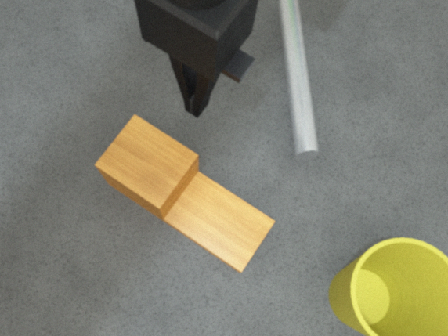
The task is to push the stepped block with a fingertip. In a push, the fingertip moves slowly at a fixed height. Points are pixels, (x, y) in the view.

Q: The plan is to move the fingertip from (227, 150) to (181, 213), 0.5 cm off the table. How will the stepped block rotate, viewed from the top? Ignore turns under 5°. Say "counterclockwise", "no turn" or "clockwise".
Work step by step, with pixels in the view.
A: In the view, it goes mostly down.
The center of mass is at (166, 182). Projected to the push's height, it's at (167, 187).
The push's line passes right of the center of mass.
Pushing down, right of the center of mass, turns it clockwise.
Answer: clockwise
